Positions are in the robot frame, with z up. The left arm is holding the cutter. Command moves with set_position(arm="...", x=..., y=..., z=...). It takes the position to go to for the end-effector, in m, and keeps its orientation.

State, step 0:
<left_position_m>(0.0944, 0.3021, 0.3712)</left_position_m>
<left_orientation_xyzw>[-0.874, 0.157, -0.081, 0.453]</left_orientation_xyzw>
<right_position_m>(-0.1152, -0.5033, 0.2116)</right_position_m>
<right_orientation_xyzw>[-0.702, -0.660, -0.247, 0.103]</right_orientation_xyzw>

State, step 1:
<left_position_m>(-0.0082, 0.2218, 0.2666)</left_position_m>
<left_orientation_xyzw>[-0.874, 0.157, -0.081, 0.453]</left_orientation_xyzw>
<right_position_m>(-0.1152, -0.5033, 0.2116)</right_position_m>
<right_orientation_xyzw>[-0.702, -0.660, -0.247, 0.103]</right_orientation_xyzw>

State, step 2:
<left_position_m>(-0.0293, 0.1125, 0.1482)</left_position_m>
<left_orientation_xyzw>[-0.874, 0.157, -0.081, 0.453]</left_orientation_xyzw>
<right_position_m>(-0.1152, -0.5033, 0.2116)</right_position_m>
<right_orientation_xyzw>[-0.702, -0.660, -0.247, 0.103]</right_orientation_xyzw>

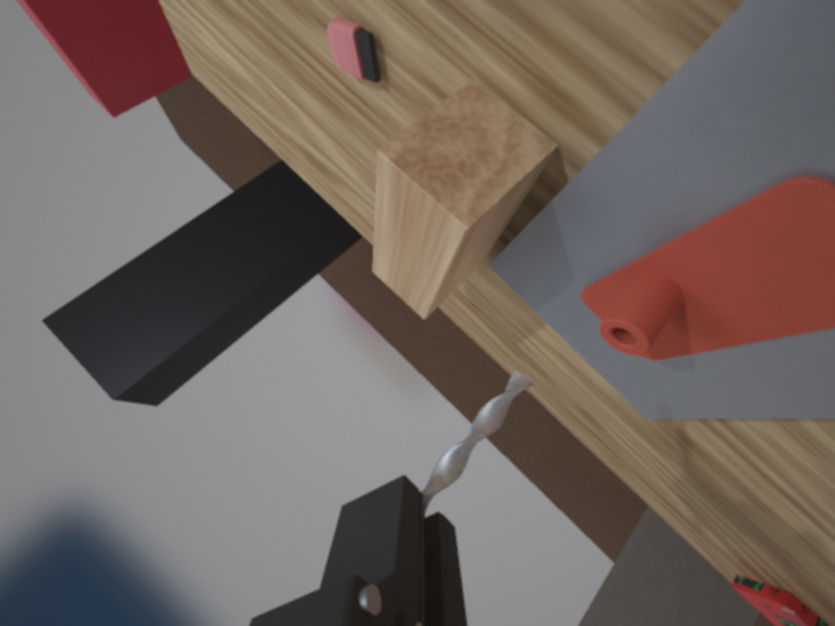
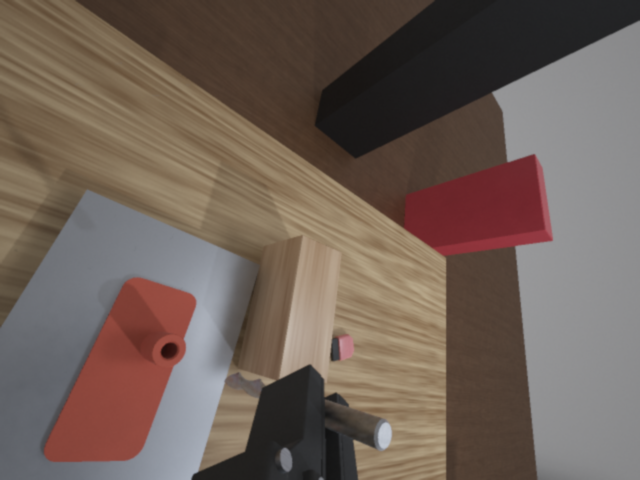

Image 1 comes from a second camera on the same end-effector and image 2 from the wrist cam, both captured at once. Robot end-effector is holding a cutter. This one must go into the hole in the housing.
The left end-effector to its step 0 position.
set_position(arm="left", x=0.0944, y=0.3021, z=0.3712)

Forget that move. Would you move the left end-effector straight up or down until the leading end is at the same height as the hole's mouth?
set_position(arm="left", x=-0.0293, y=0.1125, z=0.1044)

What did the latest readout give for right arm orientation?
[-0.702, -0.660, -0.247, 0.103]

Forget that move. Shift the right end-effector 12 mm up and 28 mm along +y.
set_position(arm="right", x=-0.1152, y=-0.4753, z=0.2236)
